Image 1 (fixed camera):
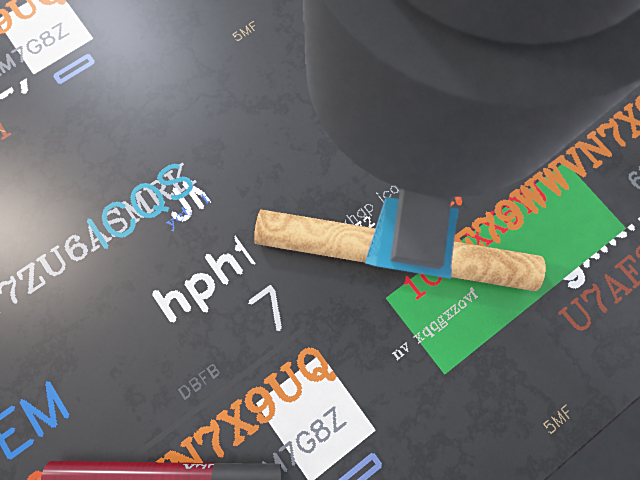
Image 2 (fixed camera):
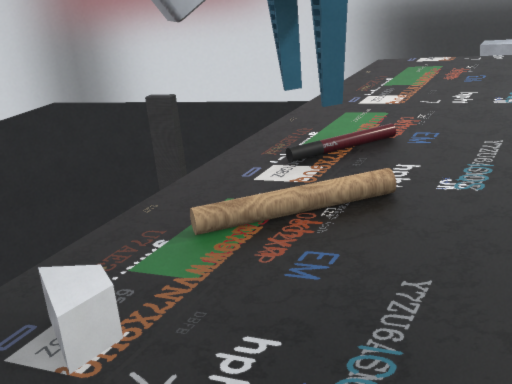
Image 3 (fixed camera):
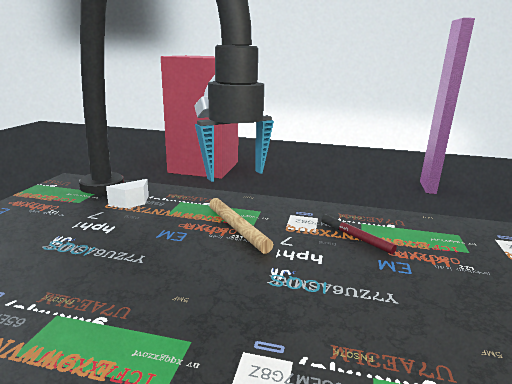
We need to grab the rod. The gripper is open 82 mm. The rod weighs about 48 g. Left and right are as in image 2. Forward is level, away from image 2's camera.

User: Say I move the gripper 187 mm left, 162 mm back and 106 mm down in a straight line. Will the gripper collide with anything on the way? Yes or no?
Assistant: Yes
